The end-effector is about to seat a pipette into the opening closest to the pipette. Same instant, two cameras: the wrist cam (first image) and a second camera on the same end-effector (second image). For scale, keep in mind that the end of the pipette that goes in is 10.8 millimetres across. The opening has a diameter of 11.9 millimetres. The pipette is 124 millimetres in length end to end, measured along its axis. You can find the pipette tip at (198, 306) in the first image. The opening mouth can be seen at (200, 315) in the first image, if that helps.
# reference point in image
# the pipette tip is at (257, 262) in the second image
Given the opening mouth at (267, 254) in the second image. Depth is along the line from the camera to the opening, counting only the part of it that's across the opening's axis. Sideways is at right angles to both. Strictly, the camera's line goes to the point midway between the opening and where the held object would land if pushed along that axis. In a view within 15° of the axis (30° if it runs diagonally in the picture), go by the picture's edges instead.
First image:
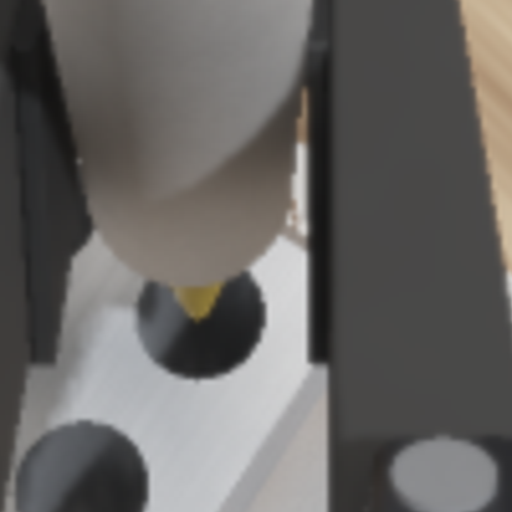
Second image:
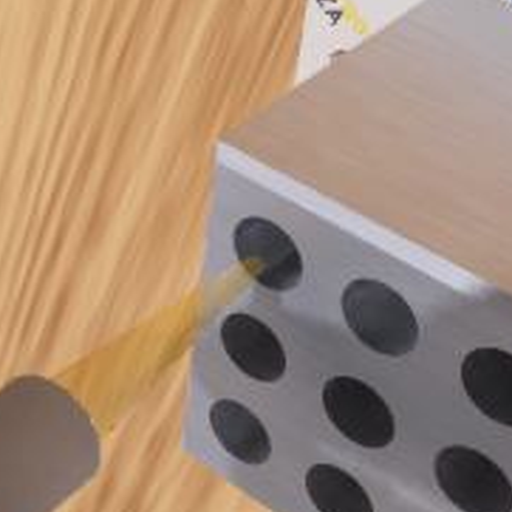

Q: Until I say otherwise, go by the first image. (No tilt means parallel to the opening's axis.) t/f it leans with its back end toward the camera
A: true
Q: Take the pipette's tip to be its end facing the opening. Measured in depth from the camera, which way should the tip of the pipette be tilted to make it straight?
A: Toward the camera
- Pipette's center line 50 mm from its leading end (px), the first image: (189, 171)
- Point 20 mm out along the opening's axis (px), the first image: (193, 244)
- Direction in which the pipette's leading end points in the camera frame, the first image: [-0.04, 0.41, 0.91]
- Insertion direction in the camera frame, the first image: [-0.02, 0.50, 0.86]
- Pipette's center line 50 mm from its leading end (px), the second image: (32, 443)
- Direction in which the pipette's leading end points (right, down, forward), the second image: [0.68, -0.42, 0.60]
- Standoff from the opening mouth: 2 mm
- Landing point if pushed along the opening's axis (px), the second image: (267, 255)
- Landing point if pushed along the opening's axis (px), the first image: (198, 314)
